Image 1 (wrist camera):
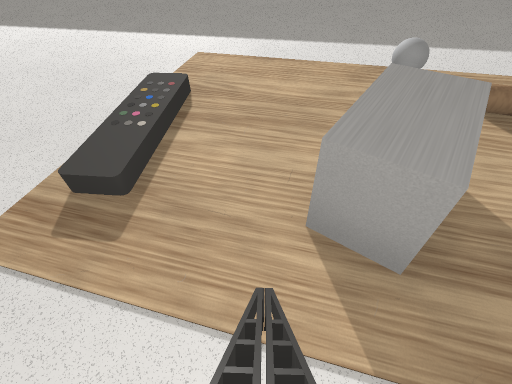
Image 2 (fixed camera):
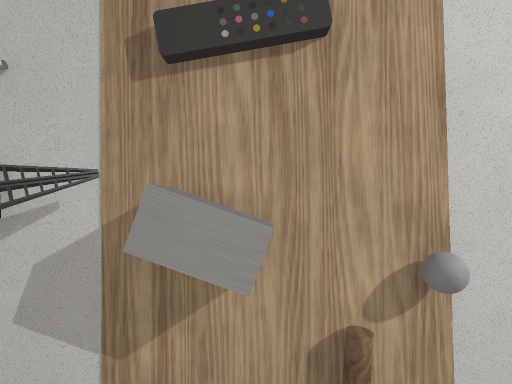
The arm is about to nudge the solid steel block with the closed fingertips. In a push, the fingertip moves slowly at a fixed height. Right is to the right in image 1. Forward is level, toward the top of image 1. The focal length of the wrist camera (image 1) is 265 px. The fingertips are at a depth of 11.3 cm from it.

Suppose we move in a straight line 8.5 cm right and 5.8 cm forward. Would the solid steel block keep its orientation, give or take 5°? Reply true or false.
false
